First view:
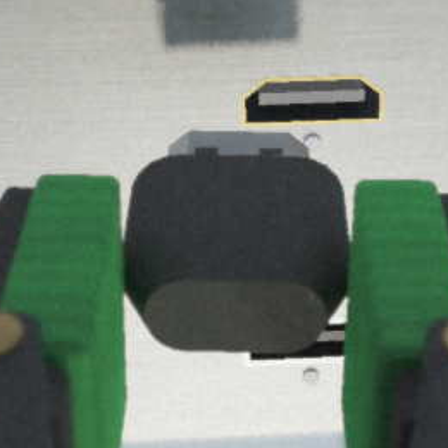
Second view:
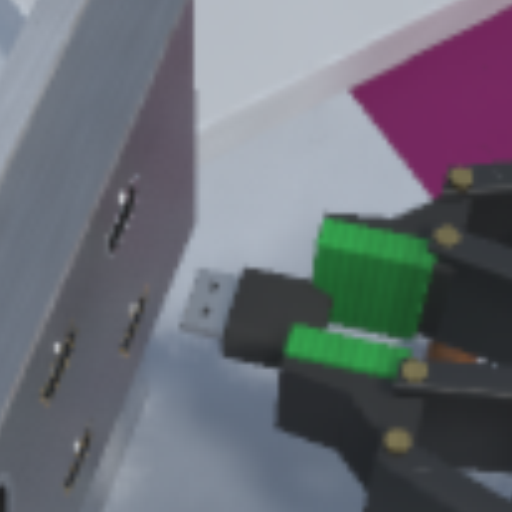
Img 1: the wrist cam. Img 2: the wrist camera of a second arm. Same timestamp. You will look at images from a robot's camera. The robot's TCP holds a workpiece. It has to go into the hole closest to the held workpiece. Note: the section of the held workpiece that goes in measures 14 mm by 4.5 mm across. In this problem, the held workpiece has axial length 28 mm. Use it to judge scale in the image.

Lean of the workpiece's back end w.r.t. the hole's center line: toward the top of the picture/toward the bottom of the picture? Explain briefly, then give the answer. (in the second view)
Tip at [189, 301]
20 mm back along its center line: [287, 323]
If it were straight, that would be at [285, 327]
The difference has a component of 4.3 px toward the top of the picture
At about 5.22 px/mm, that's 4.3 / 5.22 = 0.8 mm
Its back end leans asin(0.8 / 20) = 2° that way, so its tip points toward the bottom of the picture
Final answer: Up

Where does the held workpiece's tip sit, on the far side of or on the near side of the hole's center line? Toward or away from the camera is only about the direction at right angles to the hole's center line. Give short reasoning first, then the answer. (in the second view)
The second view: tip at [189, 301], hole at [133, 325]
The first view: tip at [238, 149], hole at [312, 100]
Let g be the gap along the axis, d the offset away from the second view's camera, and s the offset downward in the second view
s ≈ -7.1 mm
In the second view it looks 9.6 mm out along the axis: 0.97 g + 0.23 d = 9.6
In the first view it looks 3.4 mm out along the axis: 0.47 g - 0.81 d - 0.35 s = 3.4
Solving: g = 8.9 mm, d = 4.1 mm
Final answer: Far side
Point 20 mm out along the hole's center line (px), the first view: [332, 200]
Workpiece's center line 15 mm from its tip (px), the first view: [237, 232]
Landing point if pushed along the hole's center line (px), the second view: [147, 290]
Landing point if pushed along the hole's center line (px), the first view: [235, 108]
